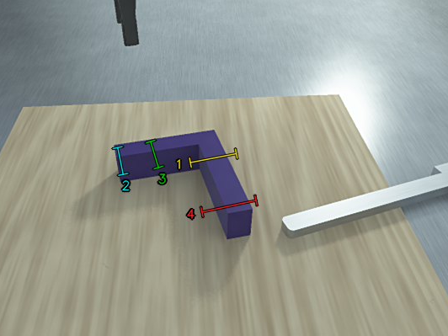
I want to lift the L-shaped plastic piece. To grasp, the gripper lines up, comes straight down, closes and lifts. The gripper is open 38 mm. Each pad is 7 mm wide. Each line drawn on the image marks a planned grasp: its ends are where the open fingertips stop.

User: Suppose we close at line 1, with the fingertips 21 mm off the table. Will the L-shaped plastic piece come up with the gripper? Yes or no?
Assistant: Yes
